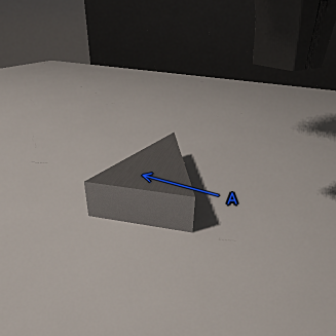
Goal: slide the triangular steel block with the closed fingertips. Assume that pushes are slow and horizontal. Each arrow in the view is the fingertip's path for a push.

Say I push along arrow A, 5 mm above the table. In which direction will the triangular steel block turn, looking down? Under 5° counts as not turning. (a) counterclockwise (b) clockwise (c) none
a
